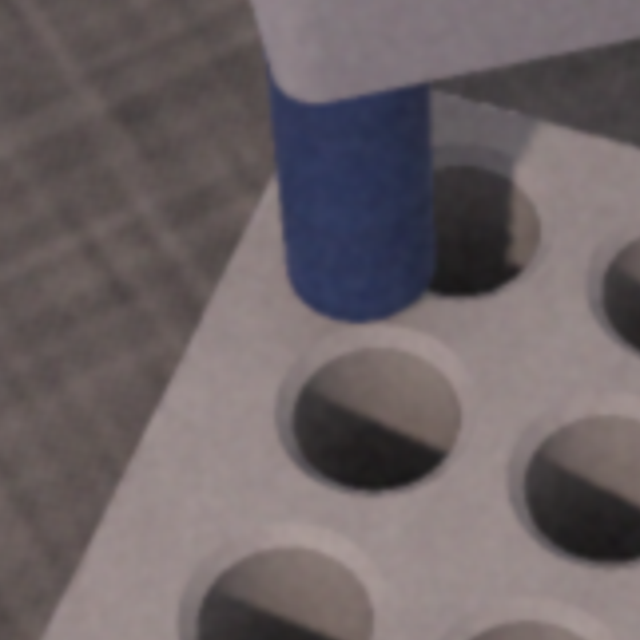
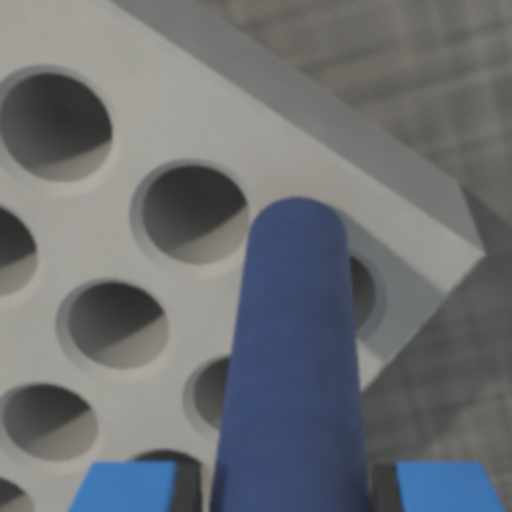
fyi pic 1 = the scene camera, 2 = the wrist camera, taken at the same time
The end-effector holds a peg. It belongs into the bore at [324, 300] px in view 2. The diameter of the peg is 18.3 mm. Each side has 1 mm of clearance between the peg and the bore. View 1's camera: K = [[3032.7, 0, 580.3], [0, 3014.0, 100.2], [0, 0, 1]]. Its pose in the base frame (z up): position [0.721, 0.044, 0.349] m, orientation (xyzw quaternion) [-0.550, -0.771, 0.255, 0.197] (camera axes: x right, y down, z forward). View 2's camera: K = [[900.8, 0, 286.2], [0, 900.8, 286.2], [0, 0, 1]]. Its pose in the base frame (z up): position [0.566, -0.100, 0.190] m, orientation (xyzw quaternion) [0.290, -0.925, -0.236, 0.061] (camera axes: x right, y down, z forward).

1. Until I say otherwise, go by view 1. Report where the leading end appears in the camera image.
(360, 261)
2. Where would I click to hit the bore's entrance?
(460, 221)
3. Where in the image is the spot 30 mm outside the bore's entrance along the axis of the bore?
(457, 74)
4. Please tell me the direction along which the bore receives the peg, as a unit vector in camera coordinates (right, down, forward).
[-0.02, 0.61, 0.79]
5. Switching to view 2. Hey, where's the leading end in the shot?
(297, 243)
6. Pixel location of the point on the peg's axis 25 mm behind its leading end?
(295, 311)
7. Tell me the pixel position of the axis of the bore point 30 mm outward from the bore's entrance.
(326, 390)
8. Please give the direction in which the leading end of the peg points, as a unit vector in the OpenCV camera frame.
[0.02, -0.47, 0.88]
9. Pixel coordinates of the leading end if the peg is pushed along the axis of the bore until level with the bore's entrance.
(297, 235)
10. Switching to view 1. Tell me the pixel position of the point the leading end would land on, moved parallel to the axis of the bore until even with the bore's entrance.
(361, 277)
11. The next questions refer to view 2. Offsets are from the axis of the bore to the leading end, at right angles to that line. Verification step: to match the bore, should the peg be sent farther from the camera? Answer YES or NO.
YES
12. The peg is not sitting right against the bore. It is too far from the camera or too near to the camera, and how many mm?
Too near to the camera, by 14.0 mm.
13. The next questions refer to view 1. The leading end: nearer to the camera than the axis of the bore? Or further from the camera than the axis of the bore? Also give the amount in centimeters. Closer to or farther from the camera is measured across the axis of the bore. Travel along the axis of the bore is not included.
0.80 cm nearer
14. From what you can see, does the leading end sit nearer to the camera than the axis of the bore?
Yes
